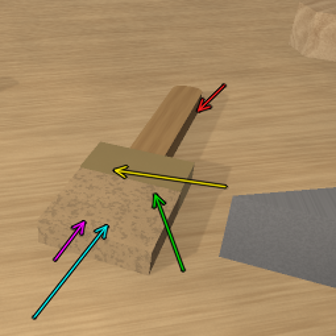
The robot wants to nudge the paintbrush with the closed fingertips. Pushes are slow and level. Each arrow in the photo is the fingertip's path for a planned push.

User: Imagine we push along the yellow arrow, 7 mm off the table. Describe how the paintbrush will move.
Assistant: It slides, and turns clockwise by about 20° (seen from above).
